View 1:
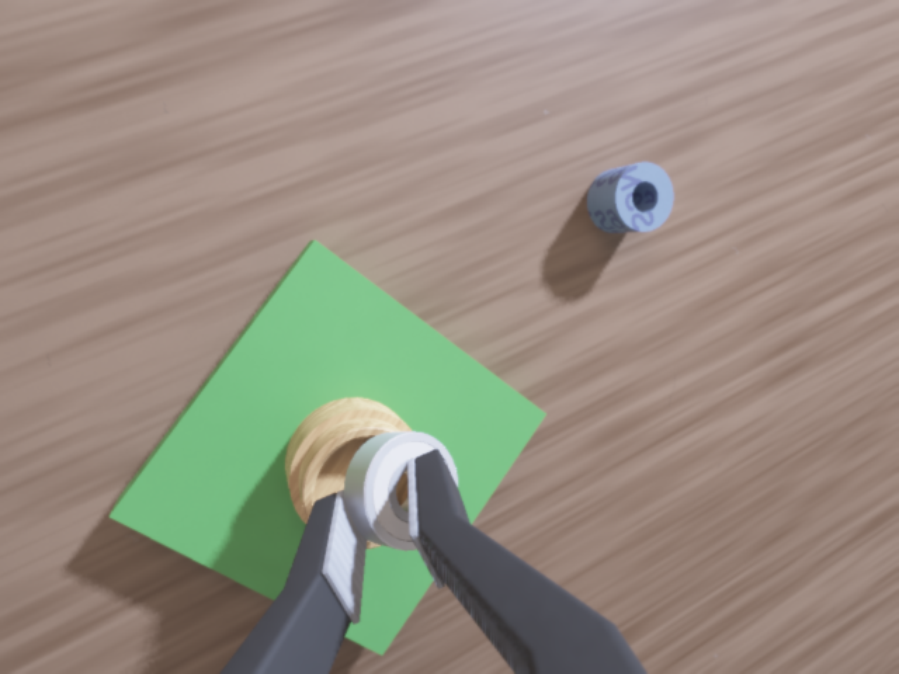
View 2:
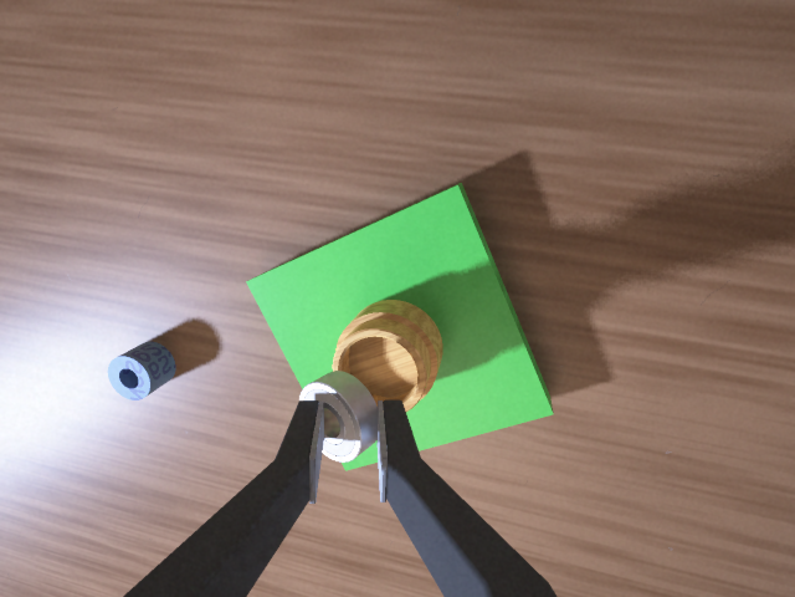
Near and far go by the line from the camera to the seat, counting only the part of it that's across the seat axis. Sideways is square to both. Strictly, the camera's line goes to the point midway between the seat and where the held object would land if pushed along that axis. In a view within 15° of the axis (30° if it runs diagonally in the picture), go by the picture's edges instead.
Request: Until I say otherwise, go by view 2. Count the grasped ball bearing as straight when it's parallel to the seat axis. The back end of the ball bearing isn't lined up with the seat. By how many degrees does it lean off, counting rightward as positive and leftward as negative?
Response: -20°

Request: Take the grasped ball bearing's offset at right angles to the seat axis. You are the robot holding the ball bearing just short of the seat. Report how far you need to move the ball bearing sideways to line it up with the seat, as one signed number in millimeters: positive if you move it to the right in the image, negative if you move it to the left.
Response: +2.3 mm

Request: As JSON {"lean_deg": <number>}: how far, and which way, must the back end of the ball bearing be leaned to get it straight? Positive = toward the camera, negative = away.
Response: {"lean_deg": 14}

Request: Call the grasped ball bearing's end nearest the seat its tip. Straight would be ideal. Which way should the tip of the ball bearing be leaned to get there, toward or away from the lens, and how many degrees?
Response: Away from the lens, 14°

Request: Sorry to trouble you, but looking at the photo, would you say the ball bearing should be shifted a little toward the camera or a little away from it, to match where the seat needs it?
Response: toward

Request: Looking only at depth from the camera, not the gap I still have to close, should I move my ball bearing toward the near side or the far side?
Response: Toward the near side.

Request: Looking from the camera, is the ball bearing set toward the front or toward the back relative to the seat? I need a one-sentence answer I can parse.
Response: It is set toward the back.
